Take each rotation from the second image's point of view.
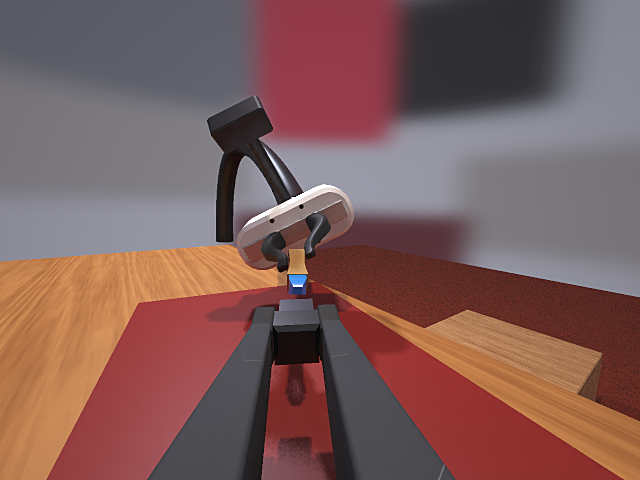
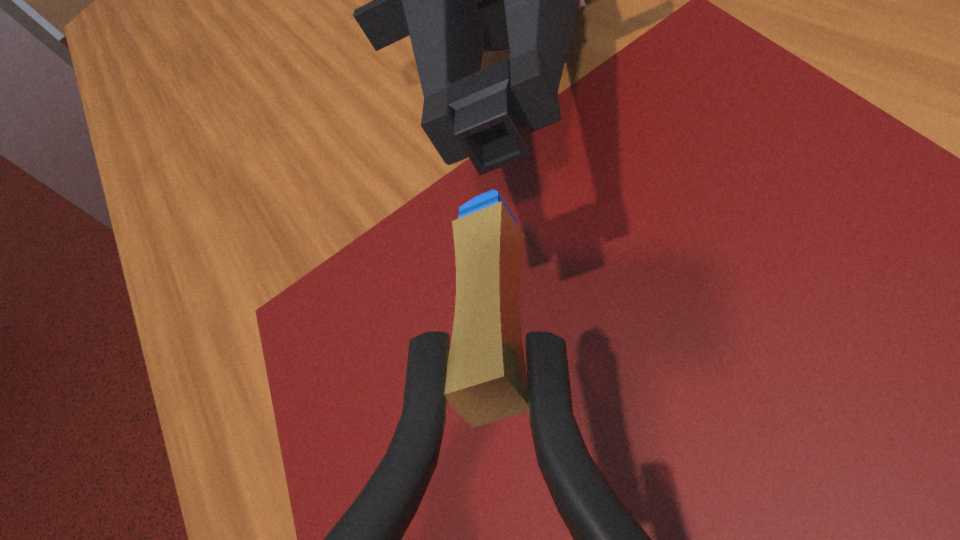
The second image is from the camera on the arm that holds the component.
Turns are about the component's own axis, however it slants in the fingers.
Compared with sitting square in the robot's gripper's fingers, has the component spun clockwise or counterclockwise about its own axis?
counterclockwise
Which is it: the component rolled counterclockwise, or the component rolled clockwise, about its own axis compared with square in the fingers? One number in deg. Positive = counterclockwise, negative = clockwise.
27.7
